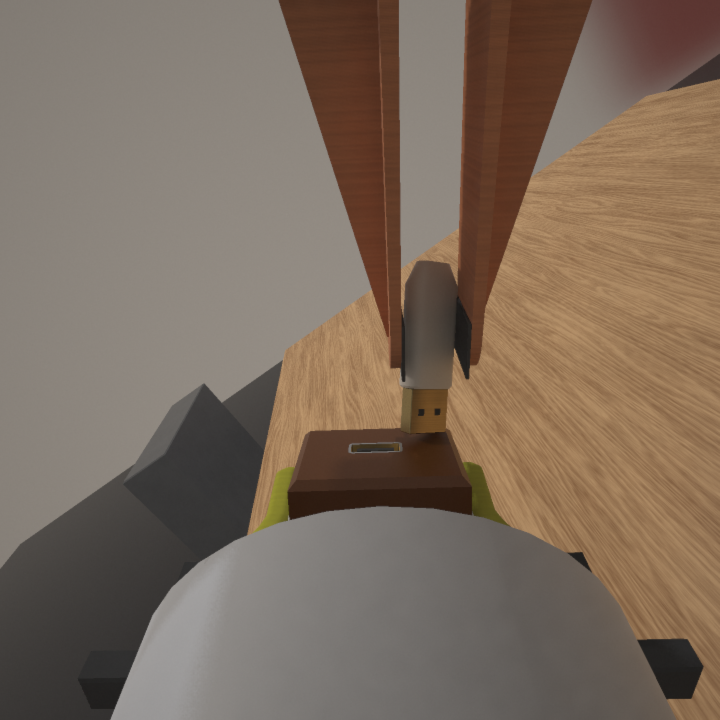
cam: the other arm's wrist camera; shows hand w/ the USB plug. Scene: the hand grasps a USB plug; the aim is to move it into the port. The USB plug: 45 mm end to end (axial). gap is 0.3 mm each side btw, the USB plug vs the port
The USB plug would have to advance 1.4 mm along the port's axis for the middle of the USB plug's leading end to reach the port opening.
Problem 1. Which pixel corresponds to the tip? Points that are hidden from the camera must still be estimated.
(423, 431)
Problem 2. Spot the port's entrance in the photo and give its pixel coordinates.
(375, 447)
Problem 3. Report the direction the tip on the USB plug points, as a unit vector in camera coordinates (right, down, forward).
[-0.05, 1.00, 0.05]
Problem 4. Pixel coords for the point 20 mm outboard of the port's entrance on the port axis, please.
(372, 373)
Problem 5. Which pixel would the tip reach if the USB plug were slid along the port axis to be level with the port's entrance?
(423, 436)
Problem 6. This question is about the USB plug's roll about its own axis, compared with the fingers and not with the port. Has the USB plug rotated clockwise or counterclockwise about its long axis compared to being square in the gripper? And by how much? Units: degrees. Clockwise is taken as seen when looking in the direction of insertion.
31 deg counterclockwise
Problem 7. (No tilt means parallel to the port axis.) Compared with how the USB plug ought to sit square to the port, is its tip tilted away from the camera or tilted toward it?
Toward it
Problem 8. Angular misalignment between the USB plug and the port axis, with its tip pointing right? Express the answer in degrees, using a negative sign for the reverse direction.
-5
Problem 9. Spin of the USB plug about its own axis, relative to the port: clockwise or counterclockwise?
Counterclockwise
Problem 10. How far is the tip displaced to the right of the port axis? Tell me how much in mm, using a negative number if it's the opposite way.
13
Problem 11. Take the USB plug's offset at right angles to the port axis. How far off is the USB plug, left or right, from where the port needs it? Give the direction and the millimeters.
13 mm right
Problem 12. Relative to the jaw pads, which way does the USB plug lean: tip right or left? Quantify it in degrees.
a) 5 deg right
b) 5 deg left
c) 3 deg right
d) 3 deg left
b
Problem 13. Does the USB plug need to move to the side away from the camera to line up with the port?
No
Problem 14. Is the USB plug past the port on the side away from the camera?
Yes
